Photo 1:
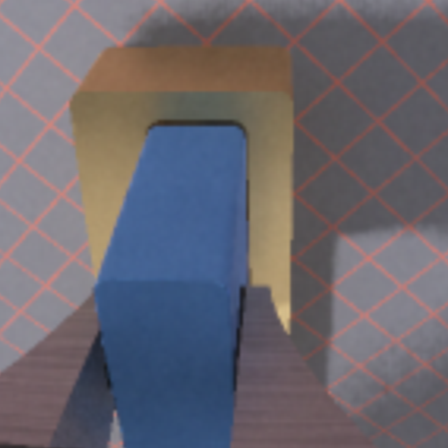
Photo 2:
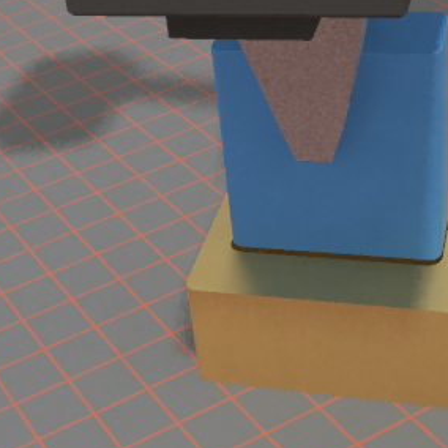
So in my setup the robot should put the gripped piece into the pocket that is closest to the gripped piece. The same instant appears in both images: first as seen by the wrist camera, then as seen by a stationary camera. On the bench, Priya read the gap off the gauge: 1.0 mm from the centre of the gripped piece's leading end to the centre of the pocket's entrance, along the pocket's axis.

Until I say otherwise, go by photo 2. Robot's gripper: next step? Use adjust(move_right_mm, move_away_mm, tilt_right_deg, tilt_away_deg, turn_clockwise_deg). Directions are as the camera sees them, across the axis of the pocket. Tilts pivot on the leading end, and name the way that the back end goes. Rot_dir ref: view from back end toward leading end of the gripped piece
adjust(-0.3, 0.1, 0, 0, 0)
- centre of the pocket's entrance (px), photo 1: (201, 221)
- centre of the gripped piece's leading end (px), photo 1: (200, 225)
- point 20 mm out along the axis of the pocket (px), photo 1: (191, 276)
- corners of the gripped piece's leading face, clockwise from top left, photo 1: (146, 125), (245, 125), (248, 310), (164, 309)
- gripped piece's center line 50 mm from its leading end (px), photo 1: (173, 391)
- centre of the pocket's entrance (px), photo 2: (339, 232)
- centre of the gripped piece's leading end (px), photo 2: (340, 228)
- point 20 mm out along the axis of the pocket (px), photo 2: (335, 159)
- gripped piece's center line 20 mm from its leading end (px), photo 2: (335, 156)
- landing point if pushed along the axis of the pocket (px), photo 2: (340, 232)
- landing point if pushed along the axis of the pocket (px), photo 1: (201, 222)
